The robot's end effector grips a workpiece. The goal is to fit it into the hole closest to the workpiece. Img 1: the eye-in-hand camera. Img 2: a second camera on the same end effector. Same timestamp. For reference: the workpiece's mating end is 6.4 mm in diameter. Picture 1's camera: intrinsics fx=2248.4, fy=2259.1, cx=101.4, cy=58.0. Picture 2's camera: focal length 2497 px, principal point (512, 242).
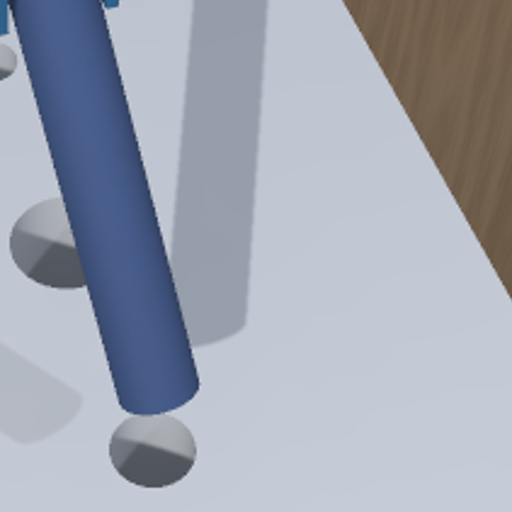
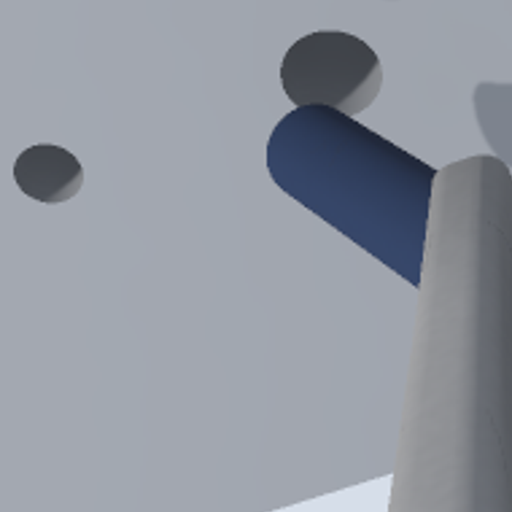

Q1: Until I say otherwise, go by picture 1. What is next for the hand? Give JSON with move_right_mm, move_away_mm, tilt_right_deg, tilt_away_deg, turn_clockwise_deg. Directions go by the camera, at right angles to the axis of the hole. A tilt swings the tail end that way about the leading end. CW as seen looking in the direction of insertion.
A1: {"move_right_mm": -0.3, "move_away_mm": 0.7, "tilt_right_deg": 16, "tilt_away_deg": -25, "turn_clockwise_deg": 0}
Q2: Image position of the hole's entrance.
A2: (152, 449)
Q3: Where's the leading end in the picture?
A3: (159, 391)
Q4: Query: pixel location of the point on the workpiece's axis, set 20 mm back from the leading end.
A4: (97, 162)
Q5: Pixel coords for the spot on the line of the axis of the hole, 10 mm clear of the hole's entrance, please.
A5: (156, 380)
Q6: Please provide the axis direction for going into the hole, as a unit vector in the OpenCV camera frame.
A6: [-0.01, 0.66, 0.75]
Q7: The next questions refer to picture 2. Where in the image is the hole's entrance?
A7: (331, 75)
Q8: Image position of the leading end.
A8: (312, 151)
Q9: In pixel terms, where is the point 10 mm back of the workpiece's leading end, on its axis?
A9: (369, 189)
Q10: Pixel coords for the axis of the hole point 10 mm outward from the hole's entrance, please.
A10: (323, 151)
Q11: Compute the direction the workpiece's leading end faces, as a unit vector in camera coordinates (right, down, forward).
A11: [-0.42, -0.27, 0.87]
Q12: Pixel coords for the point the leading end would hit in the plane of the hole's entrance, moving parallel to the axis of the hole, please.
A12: (320, 78)
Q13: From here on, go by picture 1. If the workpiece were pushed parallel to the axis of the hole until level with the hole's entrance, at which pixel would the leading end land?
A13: (155, 457)
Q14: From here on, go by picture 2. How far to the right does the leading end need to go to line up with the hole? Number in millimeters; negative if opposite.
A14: +1
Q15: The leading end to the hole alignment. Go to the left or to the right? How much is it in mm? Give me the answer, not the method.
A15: 1 mm right
